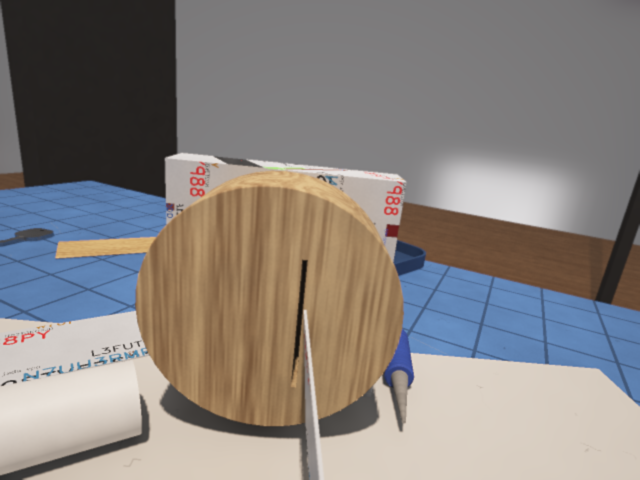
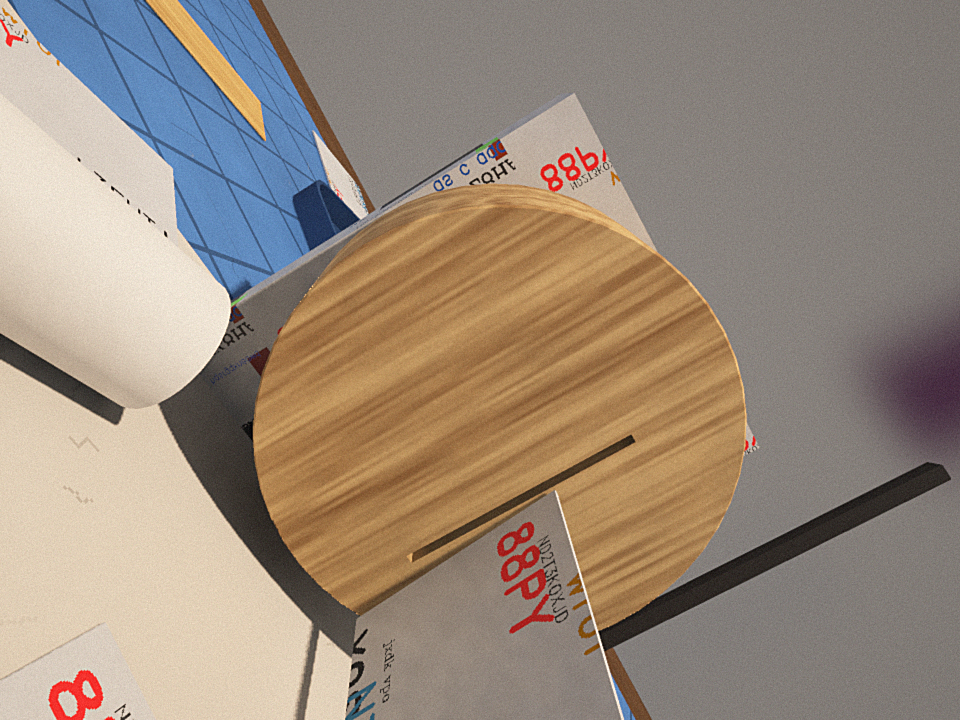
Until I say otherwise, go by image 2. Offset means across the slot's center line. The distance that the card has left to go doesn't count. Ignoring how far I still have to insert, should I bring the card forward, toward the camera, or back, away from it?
I should bring it forward.

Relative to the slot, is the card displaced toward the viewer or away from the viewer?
Away from the viewer

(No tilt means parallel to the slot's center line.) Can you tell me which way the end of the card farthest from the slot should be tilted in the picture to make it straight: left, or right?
Left

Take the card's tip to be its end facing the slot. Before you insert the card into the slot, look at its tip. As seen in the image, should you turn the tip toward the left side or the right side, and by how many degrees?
The right side, 2 degrees

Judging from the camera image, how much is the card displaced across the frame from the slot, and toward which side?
15 mm toward the left

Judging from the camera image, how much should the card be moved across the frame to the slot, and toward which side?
15 mm toward the right

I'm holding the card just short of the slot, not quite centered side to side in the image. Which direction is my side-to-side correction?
Rightward.

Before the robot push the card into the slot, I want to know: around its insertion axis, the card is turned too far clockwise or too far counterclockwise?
Too far counterclockwise

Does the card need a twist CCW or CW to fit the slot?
It needs a 6° twist CW.

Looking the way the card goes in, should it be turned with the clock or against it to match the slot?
With it

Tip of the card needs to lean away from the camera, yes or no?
Yes

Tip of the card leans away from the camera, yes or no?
No
